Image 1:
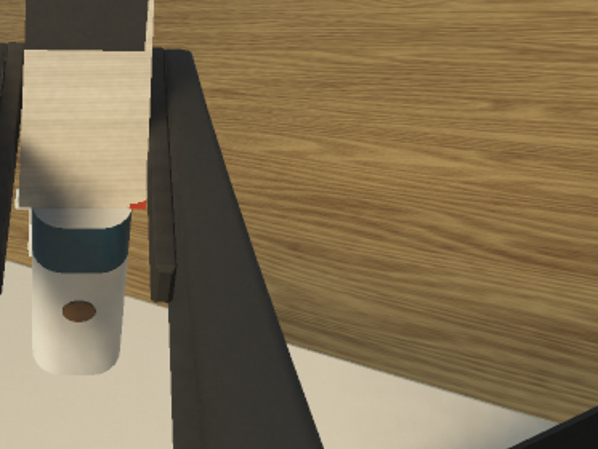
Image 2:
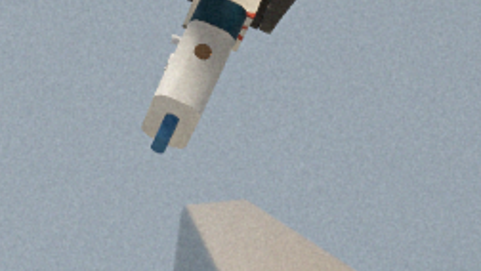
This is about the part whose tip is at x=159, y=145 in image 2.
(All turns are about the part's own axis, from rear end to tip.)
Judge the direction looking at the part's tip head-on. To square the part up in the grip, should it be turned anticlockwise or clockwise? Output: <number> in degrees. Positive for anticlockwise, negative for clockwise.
2

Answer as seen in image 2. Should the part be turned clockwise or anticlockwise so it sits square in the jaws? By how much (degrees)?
anticlockwise, 2 degrees
